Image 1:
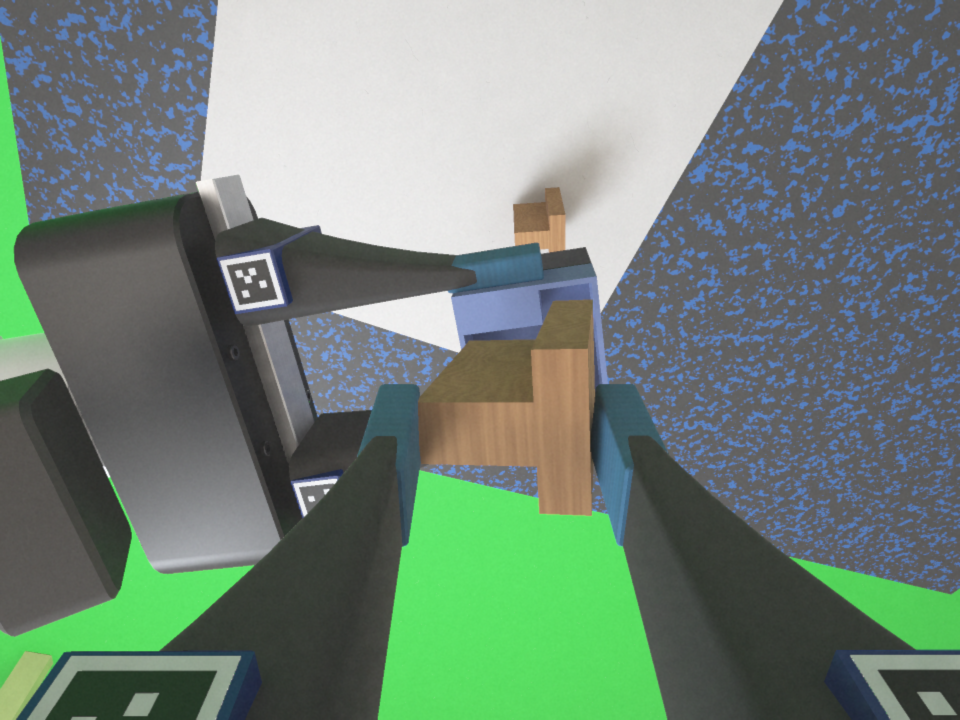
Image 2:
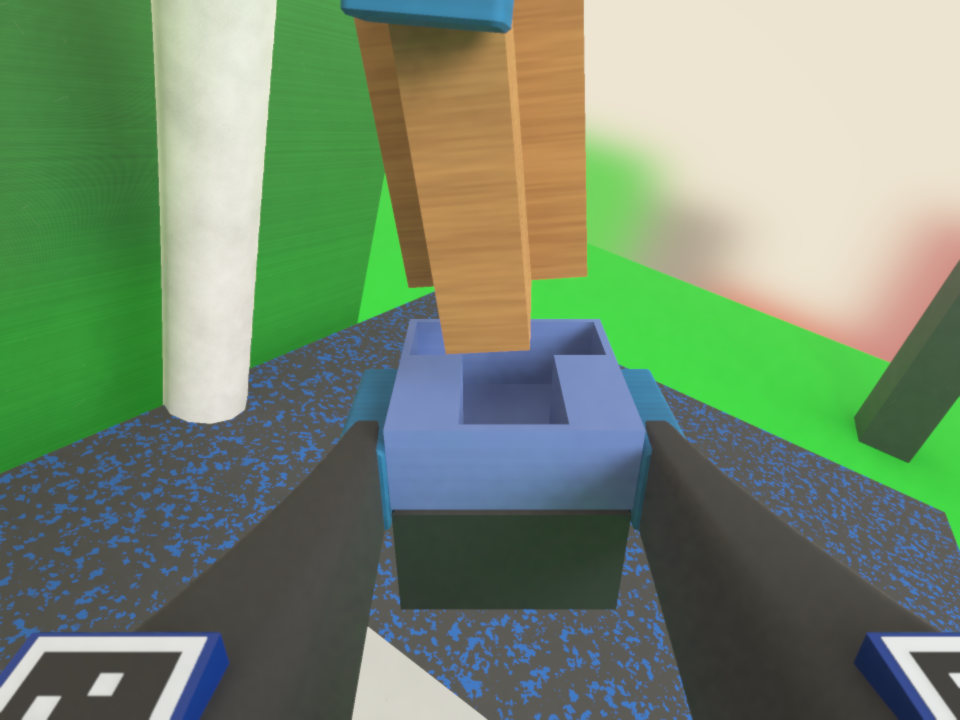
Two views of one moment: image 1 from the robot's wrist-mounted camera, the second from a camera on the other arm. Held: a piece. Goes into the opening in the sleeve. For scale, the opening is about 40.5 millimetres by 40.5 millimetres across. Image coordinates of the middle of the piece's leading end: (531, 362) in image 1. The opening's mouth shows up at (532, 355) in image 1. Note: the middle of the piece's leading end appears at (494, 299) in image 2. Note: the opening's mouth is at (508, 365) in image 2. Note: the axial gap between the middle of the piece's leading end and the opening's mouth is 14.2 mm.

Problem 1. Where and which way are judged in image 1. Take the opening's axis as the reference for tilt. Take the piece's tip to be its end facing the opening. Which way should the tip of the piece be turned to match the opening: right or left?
Left
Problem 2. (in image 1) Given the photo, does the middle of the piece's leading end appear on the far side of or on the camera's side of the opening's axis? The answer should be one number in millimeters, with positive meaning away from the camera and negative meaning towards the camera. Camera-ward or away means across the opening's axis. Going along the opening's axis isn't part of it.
-3.1
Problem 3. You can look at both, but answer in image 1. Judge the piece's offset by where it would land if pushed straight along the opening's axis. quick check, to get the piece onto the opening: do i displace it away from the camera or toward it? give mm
away from the camera, 3.1 mm
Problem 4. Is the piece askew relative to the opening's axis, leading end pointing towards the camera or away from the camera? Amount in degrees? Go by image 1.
Away, 6°
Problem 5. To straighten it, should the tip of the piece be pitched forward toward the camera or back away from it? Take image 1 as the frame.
The tip should be pitched forward toward the camera.
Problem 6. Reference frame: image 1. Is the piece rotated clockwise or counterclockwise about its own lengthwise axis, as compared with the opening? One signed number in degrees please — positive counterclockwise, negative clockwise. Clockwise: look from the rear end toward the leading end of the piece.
-5
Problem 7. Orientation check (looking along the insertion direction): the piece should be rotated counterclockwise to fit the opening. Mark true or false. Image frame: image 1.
True
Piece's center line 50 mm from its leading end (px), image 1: (503, 429)
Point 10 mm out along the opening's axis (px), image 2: (510, 320)
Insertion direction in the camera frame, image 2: [0.00, 0.87, 0.49]
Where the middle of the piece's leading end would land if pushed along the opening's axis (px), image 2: (493, 365)
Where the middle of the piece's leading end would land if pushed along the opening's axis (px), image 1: (531, 345)
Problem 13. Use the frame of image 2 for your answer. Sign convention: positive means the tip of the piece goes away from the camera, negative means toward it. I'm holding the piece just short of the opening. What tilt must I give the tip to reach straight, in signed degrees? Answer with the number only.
-5
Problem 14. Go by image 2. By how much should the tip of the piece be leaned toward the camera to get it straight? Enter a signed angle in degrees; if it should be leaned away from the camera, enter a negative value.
5°
